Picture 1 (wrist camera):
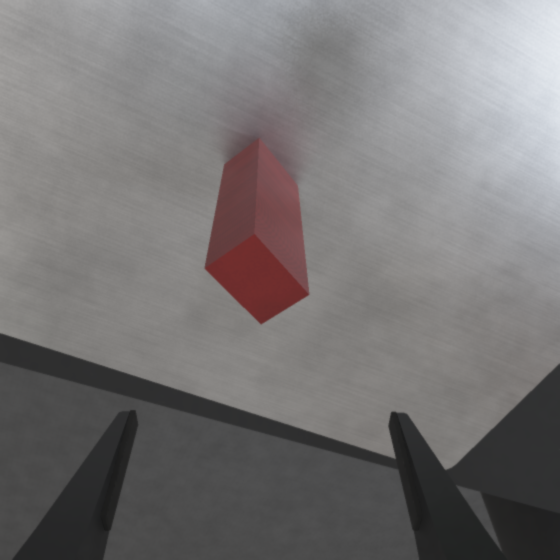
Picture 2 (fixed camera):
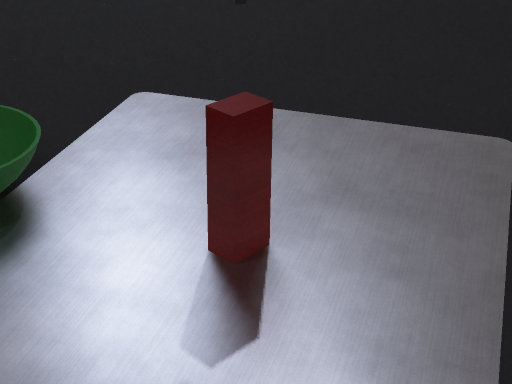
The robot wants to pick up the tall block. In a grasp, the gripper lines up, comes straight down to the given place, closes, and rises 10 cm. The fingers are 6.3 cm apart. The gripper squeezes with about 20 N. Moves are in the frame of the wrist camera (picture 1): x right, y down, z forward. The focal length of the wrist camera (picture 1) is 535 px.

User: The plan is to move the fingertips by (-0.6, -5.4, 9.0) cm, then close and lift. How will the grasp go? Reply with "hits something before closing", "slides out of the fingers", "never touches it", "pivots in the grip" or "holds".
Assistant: holds

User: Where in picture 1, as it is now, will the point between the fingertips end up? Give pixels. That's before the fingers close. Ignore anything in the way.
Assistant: (255, 233)

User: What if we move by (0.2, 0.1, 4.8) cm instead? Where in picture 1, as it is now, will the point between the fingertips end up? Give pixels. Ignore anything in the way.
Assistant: (273, 382)

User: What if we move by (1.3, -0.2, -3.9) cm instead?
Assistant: (329, 463)

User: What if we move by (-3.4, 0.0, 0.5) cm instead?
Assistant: (134, 413)

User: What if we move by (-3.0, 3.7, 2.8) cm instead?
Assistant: (166, 515)

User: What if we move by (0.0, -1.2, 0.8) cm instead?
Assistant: (265, 364)

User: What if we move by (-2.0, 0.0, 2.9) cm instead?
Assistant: (201, 393)
